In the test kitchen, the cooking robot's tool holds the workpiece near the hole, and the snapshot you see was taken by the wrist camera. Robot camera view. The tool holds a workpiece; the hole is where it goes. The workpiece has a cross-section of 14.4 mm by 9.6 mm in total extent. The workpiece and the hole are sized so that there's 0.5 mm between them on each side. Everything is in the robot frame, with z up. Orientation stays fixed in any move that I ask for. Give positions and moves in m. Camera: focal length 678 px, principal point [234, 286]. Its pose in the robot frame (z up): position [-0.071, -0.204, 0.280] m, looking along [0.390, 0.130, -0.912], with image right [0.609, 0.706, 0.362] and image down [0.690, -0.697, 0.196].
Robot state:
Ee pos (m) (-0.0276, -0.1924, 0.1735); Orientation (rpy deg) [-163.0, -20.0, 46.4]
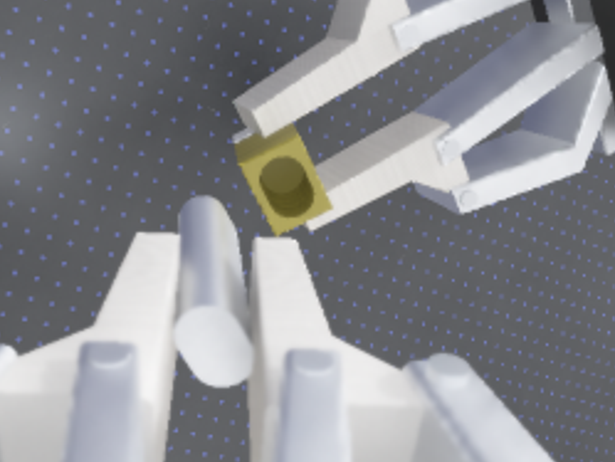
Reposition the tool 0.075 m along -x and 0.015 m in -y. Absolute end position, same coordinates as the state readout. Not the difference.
(-0.1026, -0.2074, 0.1735)
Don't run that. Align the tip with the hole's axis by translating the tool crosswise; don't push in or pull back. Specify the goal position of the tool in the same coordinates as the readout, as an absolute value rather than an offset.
(-0.0177, -0.1779, 0.1797)
